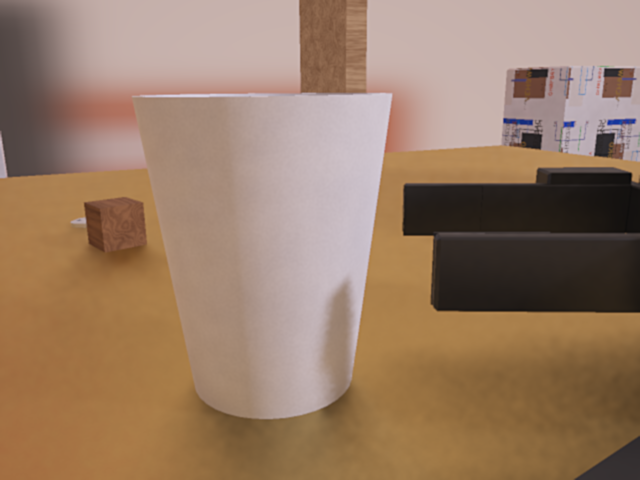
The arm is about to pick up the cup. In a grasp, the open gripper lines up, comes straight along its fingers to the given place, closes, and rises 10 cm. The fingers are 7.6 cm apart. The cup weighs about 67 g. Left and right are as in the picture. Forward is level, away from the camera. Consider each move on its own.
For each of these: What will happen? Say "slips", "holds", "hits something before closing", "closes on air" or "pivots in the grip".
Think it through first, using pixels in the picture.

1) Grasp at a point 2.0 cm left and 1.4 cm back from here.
Open fingertips: [365, 286] and [358, 219]
Their height above the table: 4.7 cm
Way in: clear.
The fingers overlap it by 0.4 cm from their tips.
They meet a corner or a slope.
That's too steep for friction to hold.
Answer: slips

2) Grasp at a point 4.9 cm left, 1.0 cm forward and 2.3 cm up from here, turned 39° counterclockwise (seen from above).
Open fingertips: [222, 156] and [340, 178]
Their height above the table: 7.0 cm
Way in: a finger hits the cup at [382, 140].
Answer: hits something before closing
